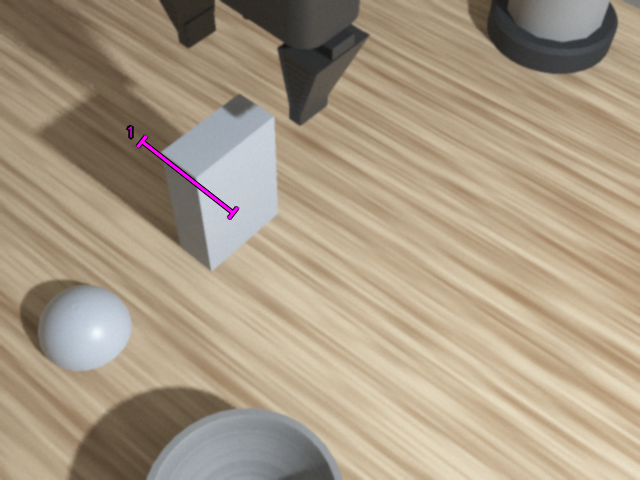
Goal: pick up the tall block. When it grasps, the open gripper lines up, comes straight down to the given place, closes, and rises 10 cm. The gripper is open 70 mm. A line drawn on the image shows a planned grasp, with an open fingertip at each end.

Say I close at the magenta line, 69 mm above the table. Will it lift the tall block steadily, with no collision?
Yes
